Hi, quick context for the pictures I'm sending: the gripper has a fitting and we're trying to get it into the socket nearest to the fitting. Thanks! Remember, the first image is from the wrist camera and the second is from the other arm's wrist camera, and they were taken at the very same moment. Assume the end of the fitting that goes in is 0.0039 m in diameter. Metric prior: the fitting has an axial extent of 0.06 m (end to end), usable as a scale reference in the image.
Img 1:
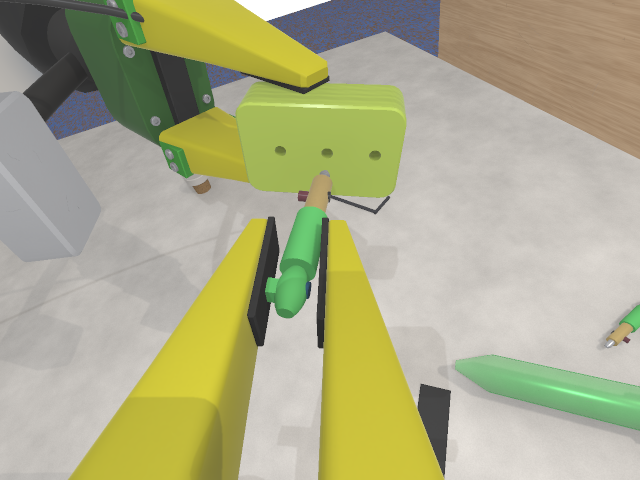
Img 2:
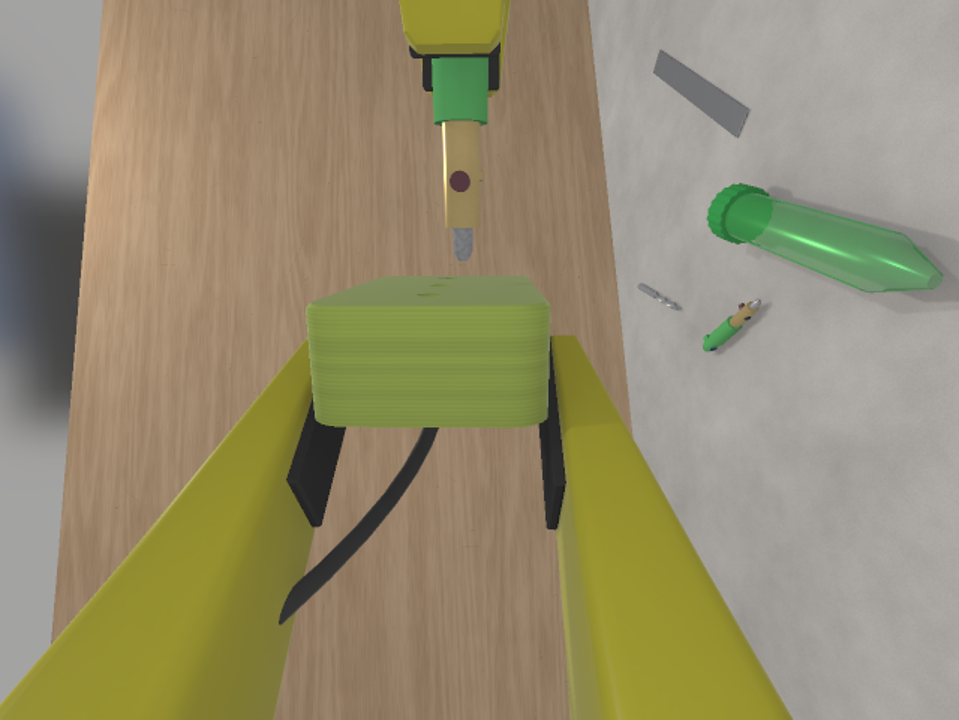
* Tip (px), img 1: (325, 172)
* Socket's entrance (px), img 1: (327, 153)
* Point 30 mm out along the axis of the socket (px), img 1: (317, 206)
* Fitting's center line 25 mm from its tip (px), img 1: (312, 218)
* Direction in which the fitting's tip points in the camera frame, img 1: [0.18, -0.71, 0.68]
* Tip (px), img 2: (463, 260)
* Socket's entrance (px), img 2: (439, 285)
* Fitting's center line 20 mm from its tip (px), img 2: (461, 153)
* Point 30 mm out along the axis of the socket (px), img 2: (435, 126)
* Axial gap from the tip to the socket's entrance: 5.0 mm
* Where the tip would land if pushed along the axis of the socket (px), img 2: (463, 285)
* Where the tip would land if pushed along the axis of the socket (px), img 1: (326, 164)
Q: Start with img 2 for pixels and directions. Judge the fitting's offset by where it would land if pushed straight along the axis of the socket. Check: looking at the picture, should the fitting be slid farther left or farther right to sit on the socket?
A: Farther left
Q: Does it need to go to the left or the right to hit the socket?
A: left
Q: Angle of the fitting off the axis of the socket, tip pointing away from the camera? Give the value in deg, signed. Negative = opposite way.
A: +4
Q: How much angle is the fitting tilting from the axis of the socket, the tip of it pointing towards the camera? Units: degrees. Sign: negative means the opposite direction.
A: -4
